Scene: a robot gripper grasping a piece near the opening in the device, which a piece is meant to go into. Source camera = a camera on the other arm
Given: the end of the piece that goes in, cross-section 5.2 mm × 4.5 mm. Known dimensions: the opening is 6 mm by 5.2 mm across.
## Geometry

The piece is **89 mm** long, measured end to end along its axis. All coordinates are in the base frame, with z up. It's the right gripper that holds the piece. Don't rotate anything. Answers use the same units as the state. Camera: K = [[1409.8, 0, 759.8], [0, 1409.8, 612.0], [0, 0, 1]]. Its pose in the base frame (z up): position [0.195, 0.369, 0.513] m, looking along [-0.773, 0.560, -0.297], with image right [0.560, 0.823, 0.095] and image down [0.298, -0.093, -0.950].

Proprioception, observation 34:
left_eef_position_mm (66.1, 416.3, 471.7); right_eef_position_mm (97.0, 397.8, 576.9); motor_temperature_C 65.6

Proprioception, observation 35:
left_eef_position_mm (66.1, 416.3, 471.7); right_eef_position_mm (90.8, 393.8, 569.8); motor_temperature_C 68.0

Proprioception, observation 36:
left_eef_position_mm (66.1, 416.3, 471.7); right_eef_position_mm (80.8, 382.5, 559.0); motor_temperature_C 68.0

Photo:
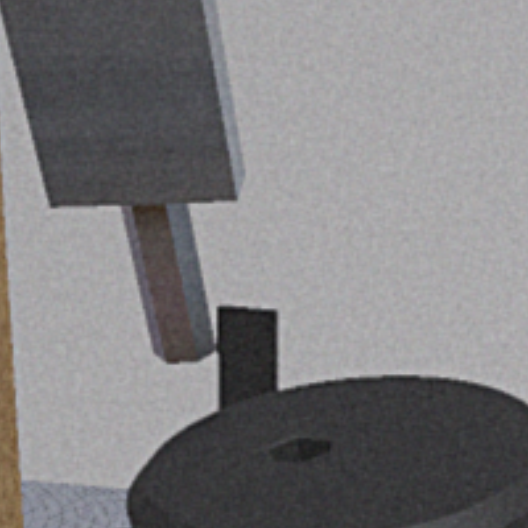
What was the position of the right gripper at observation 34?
(97.0, 397.8, 576.9)
